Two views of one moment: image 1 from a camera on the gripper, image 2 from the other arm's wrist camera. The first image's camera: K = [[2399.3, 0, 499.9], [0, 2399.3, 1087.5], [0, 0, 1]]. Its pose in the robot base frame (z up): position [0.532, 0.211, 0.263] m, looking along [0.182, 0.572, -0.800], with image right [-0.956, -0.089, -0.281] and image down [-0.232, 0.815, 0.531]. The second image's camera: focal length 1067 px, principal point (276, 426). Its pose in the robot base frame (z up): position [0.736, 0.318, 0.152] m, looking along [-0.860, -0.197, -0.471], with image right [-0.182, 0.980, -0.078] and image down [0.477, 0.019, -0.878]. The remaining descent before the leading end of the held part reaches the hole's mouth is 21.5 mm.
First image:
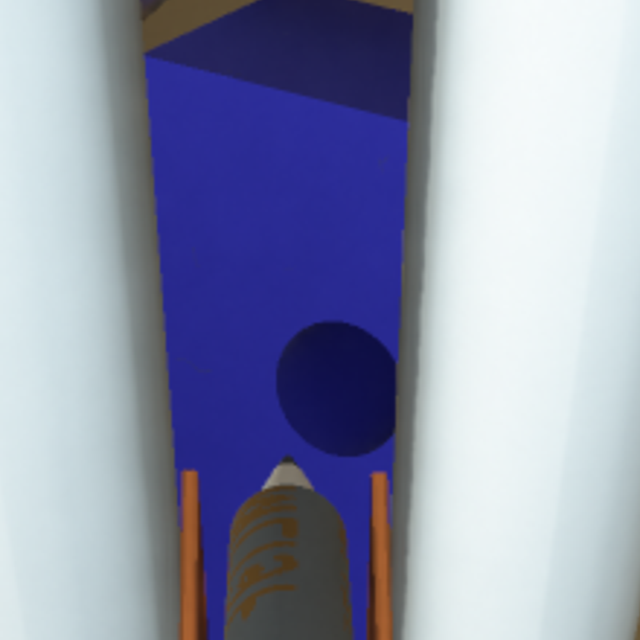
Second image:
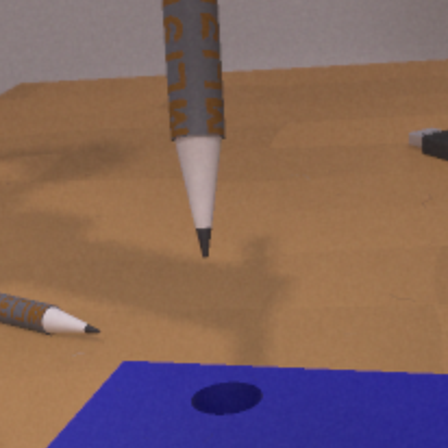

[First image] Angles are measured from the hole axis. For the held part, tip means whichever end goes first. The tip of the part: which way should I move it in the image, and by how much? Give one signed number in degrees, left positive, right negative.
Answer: -21°
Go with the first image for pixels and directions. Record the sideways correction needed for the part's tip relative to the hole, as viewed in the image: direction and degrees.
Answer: Right, 21°
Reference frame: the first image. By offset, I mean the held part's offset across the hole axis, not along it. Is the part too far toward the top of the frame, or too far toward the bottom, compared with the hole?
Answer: Too far toward the top
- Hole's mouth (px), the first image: (339, 390)
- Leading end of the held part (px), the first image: (287, 460)
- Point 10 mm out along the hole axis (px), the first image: (297, 428)
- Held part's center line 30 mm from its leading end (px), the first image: (288, 612)
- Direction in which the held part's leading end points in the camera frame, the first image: [-0.08, -0.54, 0.84]
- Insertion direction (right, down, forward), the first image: [0.28, -0.53, 0.80]
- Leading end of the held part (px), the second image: (205, 257)
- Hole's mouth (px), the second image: (226, 397)
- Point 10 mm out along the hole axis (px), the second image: (220, 338)
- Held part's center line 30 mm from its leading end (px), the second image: (192, 47)
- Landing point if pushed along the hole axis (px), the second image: (220, 387)
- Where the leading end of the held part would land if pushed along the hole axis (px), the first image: (381, 375)
